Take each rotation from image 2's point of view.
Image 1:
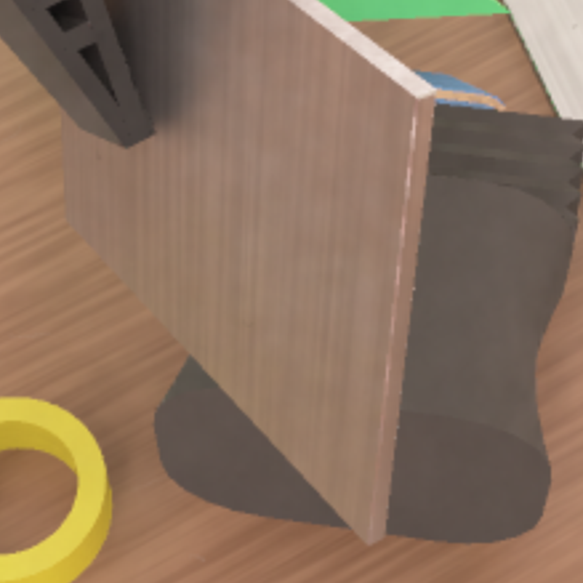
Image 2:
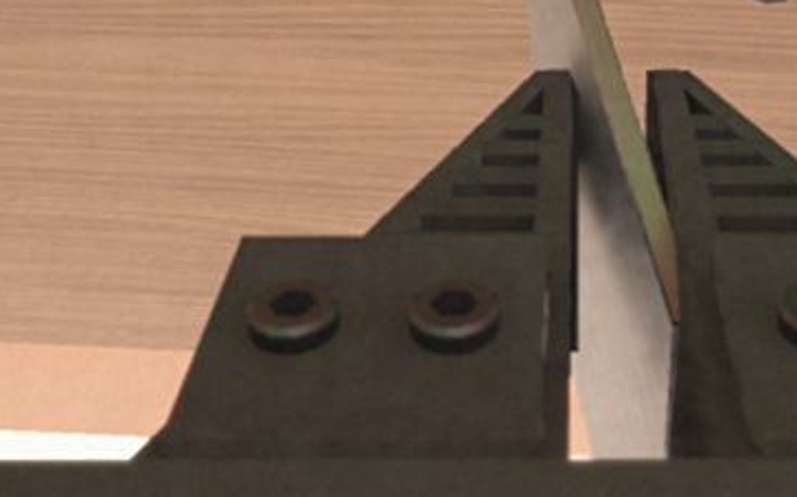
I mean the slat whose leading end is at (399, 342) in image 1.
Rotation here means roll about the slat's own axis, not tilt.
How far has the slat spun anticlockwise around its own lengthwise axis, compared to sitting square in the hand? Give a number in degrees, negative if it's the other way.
12.6

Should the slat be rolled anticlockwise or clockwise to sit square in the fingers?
Clockwise

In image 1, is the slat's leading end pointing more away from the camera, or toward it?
Toward
